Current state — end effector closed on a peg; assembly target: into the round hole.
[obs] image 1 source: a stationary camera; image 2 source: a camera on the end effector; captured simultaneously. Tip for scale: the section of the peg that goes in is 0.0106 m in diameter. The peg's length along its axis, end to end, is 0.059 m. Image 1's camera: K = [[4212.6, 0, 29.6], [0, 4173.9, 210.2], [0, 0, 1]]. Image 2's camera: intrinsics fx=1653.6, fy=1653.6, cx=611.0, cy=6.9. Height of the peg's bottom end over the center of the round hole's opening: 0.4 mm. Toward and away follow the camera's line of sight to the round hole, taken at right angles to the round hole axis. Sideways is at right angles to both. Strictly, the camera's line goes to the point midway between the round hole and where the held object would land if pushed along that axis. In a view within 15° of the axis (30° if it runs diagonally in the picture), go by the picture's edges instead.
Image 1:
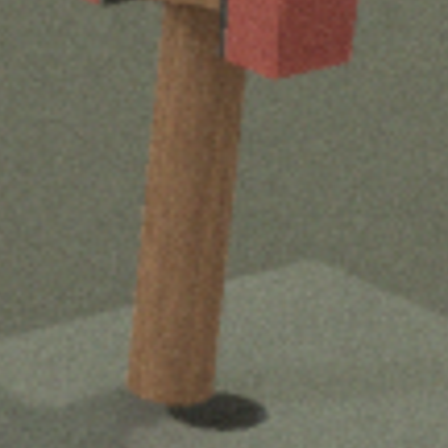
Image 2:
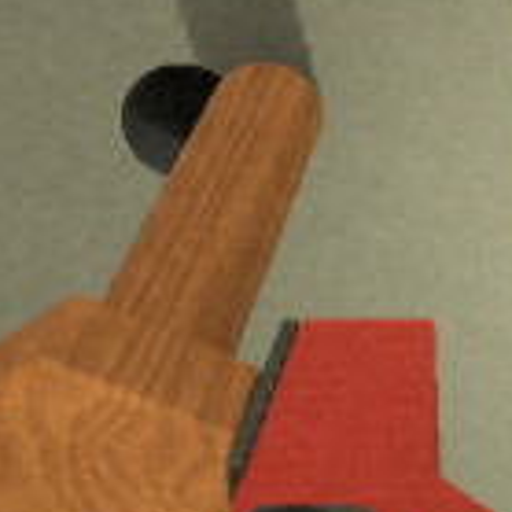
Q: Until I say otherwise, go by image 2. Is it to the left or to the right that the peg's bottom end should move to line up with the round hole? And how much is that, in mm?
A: 6.3 mm left
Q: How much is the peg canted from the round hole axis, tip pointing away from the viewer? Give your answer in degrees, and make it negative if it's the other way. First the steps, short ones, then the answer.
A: Tip at (267, 113)
50 mm back along its center line: (118, 436)
If it were straight, that would be at (119, 407)
The difference has a component of 27.0 px away from the viewer
At about 12.81 px/mm, that's 27.0 / 12.81 = 2.1 mm
Its rear end leans asin(2.1 / 50) = 2° that way, so its tip points toward the viewer
Final answer: -2
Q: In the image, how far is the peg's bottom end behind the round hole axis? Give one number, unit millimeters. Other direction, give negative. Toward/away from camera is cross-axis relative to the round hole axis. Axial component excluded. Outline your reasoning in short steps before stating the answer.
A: Image 2: tip at (267, 113), round hole at (185, 123)
Image 1: tip at (169, 388), round hole at (217, 411)
Let g be the gap along the axis, d the offset away from image 2's camera, and s the offset to the right in image 2
s ≈ 6.3 mm
In image 2 it looks -4.6 mm out along the axis: 0.46 g + 0.89 d - 0.04 s = -4.6
In image 1 it looks 2.4 mm out along the axis: 0.92 g + 0.06 d + 0.38 s = 2.4
Solving: g = 0.3 mm, d = -5.1 mm
Final answer: -5.1
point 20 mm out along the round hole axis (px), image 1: (227, 258)
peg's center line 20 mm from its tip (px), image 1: (185, 235)
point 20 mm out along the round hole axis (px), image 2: (127, 217)
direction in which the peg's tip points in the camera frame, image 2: [0.01, -0.37, 0.93]
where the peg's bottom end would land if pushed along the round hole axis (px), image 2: (267, 112)
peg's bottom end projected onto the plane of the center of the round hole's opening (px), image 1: (169, 391)
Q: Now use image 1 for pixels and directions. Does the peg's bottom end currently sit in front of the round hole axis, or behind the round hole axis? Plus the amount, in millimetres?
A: 5.4 mm behind
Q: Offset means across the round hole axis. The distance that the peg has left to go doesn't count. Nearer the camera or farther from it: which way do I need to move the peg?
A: Nearer the camera.
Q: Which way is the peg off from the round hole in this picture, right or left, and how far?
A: Left, 6.0 mm
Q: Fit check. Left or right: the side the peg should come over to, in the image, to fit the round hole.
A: Right
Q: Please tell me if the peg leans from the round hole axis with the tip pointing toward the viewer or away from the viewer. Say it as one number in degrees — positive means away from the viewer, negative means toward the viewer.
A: -1
